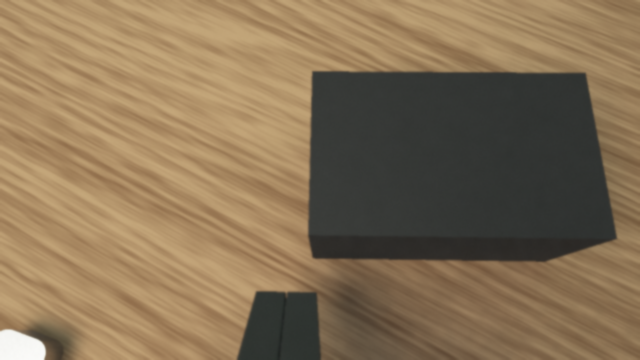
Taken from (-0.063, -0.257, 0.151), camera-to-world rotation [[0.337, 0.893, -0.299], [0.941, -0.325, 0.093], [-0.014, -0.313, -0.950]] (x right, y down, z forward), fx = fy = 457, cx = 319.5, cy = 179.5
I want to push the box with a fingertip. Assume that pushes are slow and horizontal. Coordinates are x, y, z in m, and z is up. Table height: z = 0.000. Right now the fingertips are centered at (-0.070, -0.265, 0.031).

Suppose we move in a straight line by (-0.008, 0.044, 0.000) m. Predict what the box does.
It slides along with almost no turn.
